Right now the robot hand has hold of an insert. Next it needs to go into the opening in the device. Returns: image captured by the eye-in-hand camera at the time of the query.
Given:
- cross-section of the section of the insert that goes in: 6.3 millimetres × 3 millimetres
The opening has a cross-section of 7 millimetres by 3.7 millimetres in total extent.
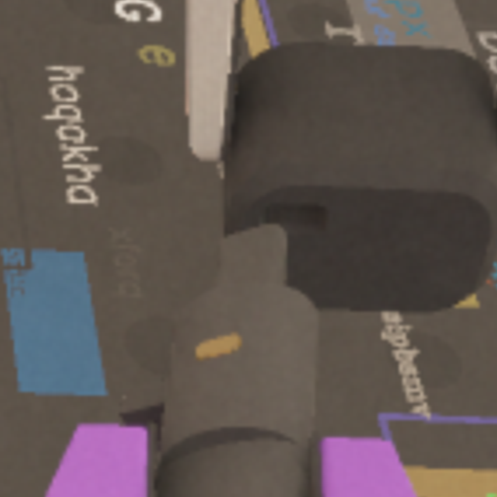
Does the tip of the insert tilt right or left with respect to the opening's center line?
right

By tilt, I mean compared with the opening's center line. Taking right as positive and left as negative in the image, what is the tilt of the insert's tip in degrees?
3°

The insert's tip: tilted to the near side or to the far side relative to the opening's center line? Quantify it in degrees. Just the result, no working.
2 degrees to the far side

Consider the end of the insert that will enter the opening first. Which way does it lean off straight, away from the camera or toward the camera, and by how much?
Away from the camera, 2°

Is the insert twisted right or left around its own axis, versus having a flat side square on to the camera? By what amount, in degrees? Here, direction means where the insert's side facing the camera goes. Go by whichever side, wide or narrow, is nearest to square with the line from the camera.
24 degrees left

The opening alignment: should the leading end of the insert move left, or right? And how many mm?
4 mm right

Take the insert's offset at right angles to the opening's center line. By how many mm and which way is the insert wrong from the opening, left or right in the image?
4 mm left

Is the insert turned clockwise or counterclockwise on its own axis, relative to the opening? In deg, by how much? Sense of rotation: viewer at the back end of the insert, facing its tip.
26 degrees counterclockwise

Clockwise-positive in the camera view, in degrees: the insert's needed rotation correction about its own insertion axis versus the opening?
26°

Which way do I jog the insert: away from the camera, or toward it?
away
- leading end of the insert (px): [253, 240]
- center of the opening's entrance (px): [295, 218]
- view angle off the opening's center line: 41 degrees
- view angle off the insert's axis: 40 degrees
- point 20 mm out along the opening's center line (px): [297, 360]
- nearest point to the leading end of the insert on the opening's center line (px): [296, 311]
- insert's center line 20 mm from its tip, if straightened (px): [251, 398]
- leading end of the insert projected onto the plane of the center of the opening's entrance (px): [254, 147]
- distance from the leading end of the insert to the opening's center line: 10 mm
